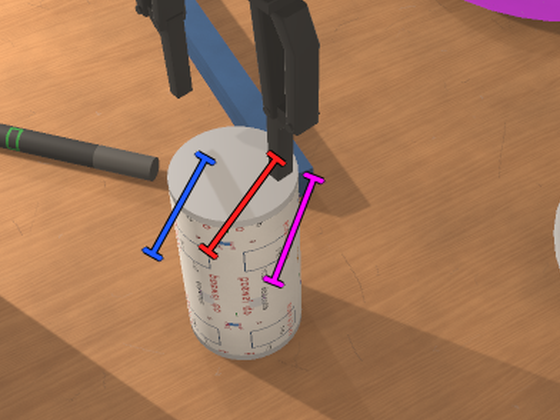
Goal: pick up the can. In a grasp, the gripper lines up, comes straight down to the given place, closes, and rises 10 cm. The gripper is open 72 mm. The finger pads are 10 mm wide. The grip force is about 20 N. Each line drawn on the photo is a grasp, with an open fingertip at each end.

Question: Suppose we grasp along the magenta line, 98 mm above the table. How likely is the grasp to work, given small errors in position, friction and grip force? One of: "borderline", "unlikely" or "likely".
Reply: unlikely
